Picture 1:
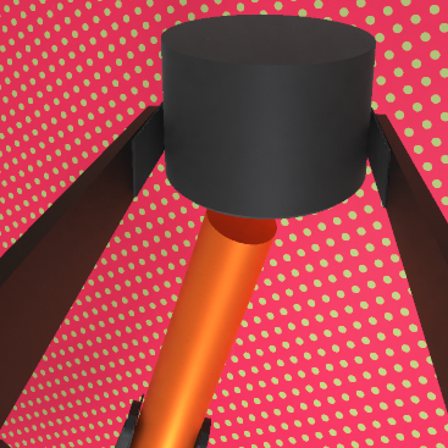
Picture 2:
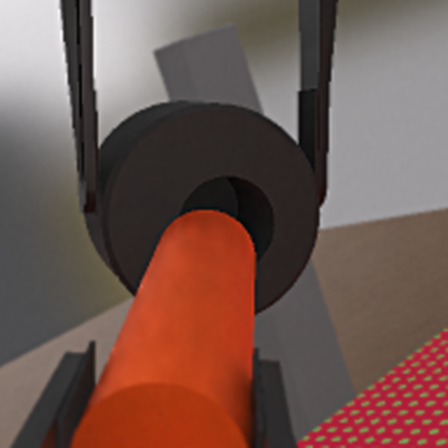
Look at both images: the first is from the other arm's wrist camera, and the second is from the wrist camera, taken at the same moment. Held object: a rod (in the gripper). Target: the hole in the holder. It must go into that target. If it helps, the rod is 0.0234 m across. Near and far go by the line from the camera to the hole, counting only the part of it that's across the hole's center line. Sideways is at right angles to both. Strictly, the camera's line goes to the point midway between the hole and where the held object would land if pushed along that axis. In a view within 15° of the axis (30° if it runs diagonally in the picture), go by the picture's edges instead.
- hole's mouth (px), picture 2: (226, 225)
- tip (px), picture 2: (205, 258)
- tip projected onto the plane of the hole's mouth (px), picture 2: (185, 244)
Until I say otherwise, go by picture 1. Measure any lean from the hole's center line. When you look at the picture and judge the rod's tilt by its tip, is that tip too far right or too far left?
The tip is too far right.
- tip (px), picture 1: (242, 218)
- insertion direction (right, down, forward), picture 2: [-0.19, -0.17, 0.97]
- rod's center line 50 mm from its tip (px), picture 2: (192, 318)
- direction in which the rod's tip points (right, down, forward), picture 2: [0.09, -0.24, 0.97]
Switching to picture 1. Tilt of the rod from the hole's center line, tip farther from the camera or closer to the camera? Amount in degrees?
closer, 4.9°
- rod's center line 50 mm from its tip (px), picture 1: (201, 332)
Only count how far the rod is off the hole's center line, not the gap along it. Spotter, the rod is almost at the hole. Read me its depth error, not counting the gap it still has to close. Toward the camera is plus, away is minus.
-5 mm
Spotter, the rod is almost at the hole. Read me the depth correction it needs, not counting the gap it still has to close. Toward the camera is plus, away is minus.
+5 mm
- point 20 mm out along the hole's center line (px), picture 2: (247, 236)
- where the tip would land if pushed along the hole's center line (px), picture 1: (242, 156)
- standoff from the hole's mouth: 22 mm
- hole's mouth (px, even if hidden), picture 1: (277, 164)
